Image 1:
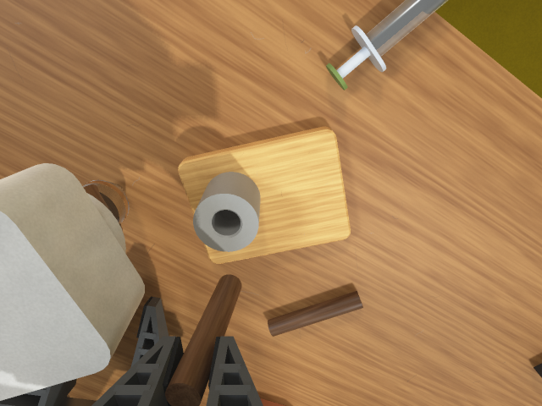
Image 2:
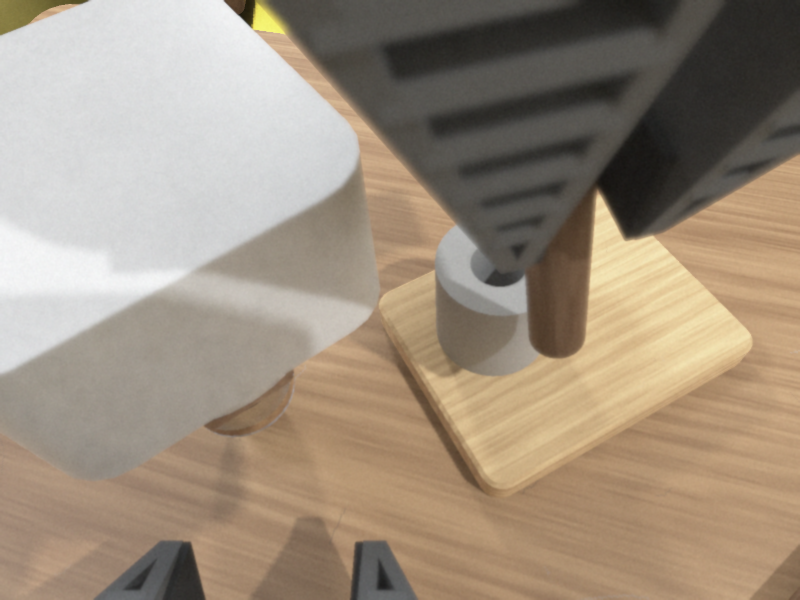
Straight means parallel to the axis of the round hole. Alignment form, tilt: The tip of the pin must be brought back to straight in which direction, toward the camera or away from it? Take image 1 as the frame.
The tip must be brought back 3.1° toward the camera.

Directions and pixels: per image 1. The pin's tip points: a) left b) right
b

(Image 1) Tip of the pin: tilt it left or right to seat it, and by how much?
Left by 7.7°

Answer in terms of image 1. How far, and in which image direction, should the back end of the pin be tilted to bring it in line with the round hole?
7.7° to the right

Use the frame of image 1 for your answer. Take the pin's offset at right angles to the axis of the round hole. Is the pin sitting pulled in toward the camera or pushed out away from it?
Pushed out away from the camera, 21 mm.

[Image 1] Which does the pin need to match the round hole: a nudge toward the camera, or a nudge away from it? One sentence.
It needs a nudge toward the camera.

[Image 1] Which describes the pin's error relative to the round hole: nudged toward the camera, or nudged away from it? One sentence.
It's nudged away from the camera.

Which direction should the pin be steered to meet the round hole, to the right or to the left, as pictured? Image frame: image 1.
It should be steered to the left.
